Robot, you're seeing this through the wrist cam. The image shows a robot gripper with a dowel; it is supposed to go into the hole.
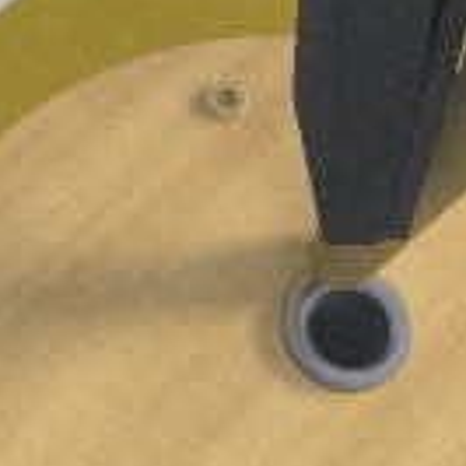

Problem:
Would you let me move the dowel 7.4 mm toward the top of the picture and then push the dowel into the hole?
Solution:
Not yet. That move goes the wrong way. Tilt the dowel's top 4° toward the top of the picture, pivoting on its bottom. Move the dowel 7.4 mm toward the bottom of the picture. Then push it straight in.
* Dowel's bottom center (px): (342, 255)
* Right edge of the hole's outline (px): (392, 325)
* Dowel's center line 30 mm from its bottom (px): (430, 165)
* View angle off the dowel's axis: 21°
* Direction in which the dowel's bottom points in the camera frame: [-0.03, 0.29, 0.96]
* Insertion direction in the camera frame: [0.00, 0.36, 0.93]
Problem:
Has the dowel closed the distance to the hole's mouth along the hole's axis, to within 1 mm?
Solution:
Yes
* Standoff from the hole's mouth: 0.4 mm
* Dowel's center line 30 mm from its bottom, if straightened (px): (416, 142)
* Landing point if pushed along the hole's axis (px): (341, 256)
